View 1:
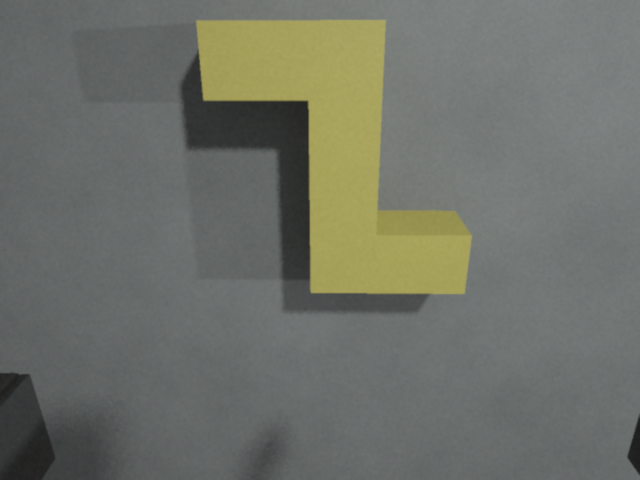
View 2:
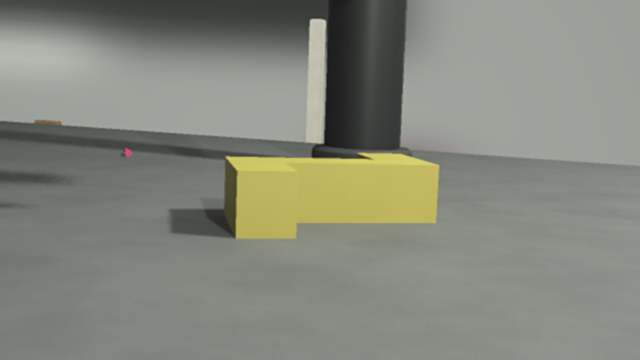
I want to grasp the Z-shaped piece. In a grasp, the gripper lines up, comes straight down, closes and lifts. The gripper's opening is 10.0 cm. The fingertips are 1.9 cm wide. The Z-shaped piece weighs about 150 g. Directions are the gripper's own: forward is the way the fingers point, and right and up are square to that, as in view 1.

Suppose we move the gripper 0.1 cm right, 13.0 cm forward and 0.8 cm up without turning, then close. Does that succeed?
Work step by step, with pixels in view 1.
Open fingertips: (211, 171) and (460, 167)
Their height above the table: 3.4 cm
Way in: clear.
Between the pads: nothing. They close 0.2 cm short of it.
Answer: No

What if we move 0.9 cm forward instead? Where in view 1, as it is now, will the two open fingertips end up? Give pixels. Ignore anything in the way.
(69, 382) and (609, 379)
